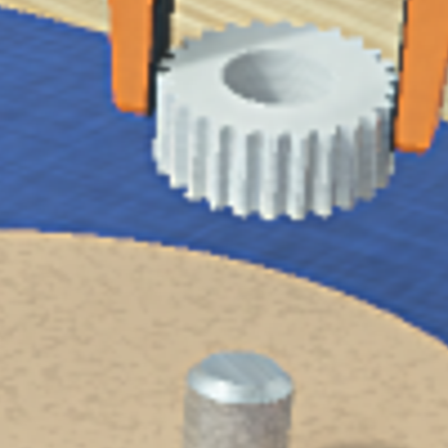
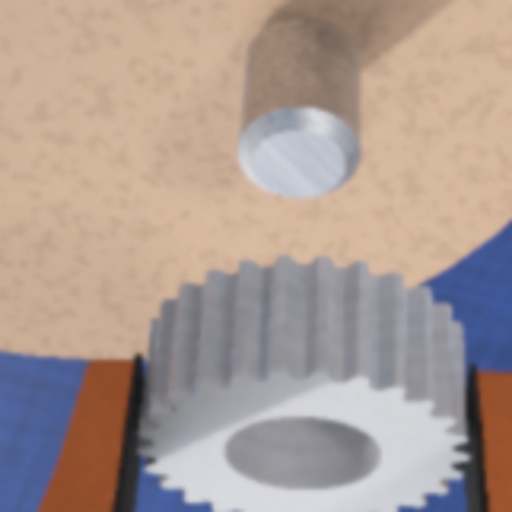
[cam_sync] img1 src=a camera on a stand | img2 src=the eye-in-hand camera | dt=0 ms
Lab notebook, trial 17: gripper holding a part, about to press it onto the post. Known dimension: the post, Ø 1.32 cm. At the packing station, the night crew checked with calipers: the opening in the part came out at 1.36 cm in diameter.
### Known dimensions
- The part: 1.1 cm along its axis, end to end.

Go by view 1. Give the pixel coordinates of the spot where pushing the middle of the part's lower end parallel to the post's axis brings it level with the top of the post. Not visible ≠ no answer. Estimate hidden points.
[257, 358]
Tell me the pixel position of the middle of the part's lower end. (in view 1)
[274, 156]
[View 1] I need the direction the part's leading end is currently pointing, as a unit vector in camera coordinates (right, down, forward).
[-0.04, 0.86, 0.52]
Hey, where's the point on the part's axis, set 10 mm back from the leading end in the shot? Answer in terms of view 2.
[303, 445]
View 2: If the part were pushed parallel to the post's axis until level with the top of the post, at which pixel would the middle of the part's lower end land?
[312, 142]
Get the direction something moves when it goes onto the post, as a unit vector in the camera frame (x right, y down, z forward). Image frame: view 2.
[0.02, -0.60, 0.80]
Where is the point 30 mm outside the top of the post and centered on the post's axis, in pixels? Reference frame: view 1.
[260, 137]
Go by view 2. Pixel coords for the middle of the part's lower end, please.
[306, 342]
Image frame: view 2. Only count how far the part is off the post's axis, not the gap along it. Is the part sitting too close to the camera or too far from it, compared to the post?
Too close
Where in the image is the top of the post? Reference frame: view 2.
[299, 164]
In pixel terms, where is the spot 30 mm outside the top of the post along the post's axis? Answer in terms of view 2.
[289, 395]
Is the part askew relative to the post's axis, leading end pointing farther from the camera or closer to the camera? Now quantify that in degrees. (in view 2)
10° closer
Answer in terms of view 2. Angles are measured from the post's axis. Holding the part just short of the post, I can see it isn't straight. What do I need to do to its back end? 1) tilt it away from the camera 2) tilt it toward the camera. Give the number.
2
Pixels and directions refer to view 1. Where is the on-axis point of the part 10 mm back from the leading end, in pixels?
[278, 83]
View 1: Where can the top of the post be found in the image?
[241, 367]
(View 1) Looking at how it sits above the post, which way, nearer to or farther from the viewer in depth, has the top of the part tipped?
Toward the viewer
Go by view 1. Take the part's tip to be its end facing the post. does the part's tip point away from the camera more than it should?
yes
